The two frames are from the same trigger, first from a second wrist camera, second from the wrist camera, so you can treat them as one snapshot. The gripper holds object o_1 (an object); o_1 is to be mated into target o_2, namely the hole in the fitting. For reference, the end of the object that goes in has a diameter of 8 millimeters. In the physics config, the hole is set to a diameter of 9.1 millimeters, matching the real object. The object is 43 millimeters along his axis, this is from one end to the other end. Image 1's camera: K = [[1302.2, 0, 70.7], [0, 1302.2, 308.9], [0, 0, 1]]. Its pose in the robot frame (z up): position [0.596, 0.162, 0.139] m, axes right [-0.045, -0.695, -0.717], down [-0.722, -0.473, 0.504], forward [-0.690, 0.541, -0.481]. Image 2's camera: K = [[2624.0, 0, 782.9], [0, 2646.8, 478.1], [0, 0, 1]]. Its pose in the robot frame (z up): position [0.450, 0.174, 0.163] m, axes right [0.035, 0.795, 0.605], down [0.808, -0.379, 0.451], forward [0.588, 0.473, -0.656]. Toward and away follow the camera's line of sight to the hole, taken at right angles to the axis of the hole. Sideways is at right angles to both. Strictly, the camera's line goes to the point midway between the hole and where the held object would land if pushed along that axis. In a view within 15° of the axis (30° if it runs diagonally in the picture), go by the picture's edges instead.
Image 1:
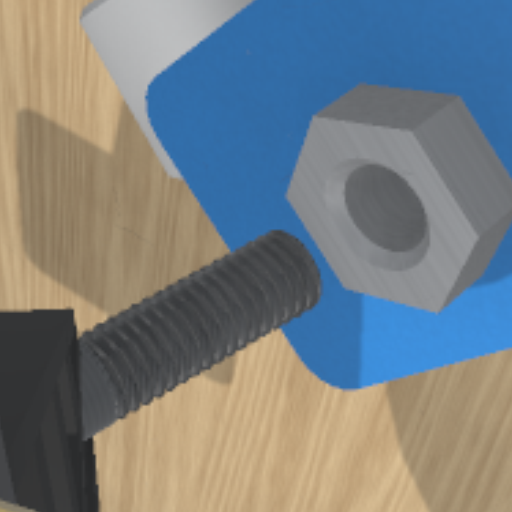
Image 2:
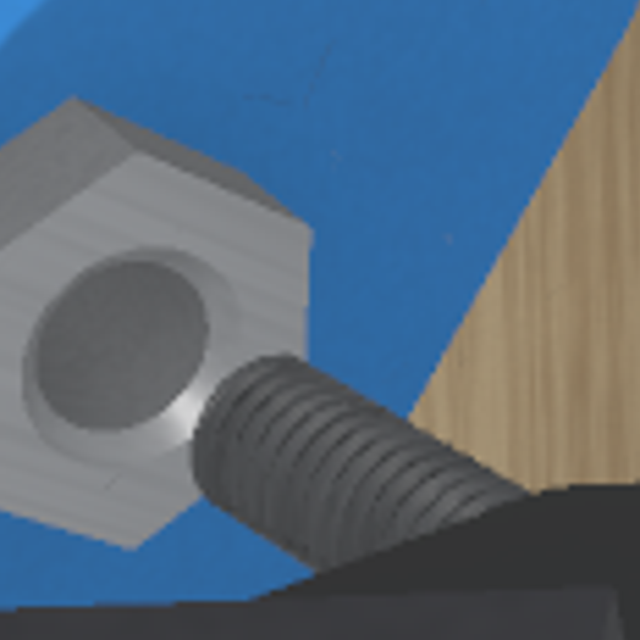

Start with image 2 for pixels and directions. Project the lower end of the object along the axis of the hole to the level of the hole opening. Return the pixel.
[157, 338]
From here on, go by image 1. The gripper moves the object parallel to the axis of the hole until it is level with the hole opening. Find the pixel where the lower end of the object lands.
[363, 214]
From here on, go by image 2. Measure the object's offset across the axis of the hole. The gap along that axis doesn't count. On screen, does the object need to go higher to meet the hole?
No
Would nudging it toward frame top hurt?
Yes
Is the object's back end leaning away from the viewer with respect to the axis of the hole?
Yes
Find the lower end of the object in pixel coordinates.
[257, 431]
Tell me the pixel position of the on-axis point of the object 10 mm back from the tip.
[395, 517]
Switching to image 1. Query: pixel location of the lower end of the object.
[293, 268]
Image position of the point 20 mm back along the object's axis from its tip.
[111, 370]
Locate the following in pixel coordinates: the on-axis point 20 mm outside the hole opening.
[231, 327]
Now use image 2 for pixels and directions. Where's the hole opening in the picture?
[135, 358]
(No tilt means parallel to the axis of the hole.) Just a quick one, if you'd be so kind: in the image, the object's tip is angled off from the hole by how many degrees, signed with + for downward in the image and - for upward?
+8°
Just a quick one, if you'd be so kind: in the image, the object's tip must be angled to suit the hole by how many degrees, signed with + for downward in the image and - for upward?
-8°
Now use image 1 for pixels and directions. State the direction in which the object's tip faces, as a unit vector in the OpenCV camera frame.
[0.81, -0.43, 0.39]
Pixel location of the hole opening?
[375, 215]
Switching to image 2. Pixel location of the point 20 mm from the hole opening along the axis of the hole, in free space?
[339, 554]
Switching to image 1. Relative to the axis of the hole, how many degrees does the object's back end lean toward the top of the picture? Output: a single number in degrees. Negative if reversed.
+7
